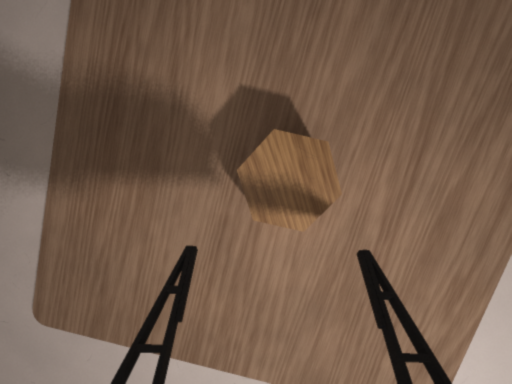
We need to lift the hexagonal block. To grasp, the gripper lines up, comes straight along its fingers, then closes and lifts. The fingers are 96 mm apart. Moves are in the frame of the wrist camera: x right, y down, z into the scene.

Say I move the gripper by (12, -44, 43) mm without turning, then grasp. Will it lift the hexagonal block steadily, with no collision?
Yes.

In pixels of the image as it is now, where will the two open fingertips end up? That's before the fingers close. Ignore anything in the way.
(226, 179) and (348, 181)

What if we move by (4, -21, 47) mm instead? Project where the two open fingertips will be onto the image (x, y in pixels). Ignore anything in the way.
(216, 207) and (335, 210)

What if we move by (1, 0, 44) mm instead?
(212, 233) and (332, 236)
